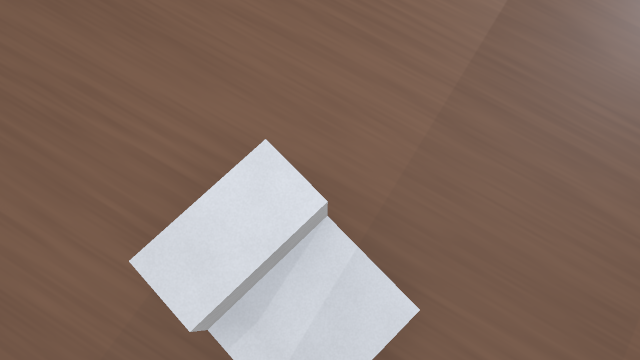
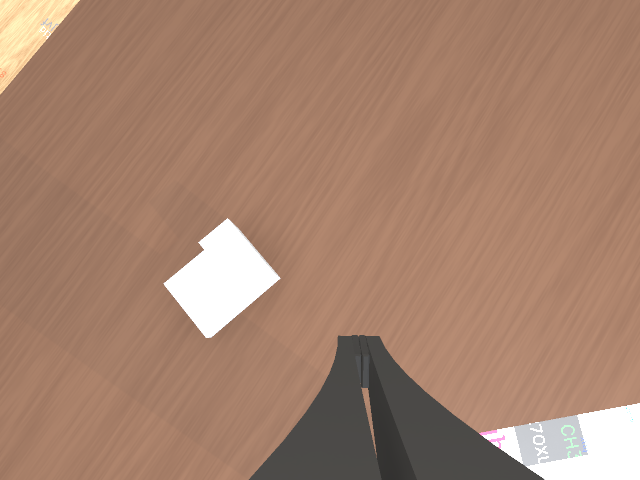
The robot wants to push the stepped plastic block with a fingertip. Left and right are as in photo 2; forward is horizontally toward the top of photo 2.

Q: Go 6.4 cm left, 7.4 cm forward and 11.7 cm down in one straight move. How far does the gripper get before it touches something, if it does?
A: All the way
